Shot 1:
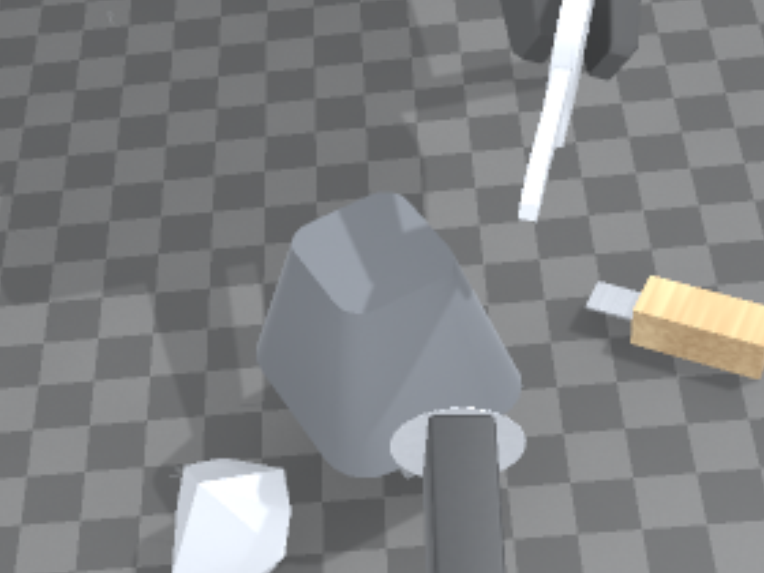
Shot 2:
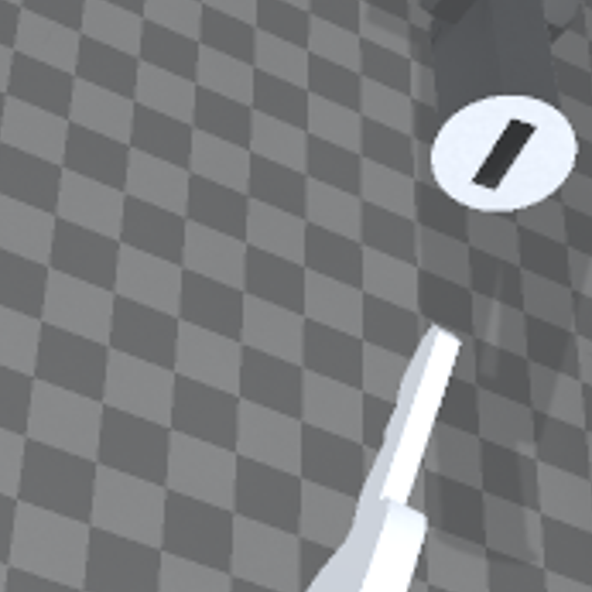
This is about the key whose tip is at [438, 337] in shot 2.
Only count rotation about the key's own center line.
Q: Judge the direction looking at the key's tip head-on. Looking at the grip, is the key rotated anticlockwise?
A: yes
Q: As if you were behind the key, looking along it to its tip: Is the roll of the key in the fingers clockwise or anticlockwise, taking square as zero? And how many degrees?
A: clockwise, 19°
